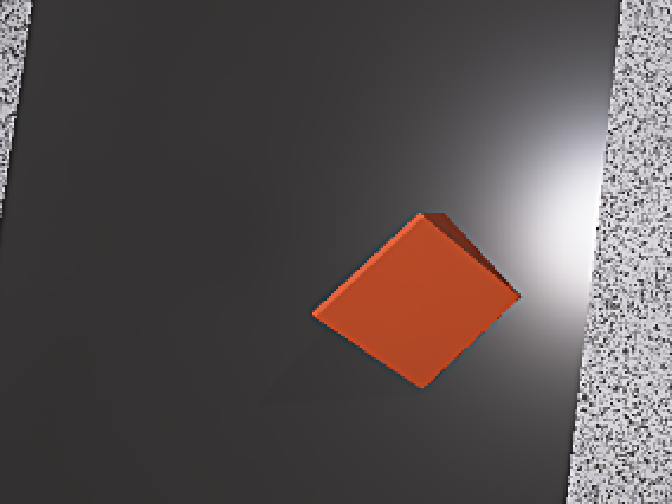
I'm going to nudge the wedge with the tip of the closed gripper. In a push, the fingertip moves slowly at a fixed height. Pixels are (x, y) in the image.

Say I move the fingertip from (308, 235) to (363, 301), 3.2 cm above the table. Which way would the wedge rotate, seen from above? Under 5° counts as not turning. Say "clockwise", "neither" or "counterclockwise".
counterclockwise
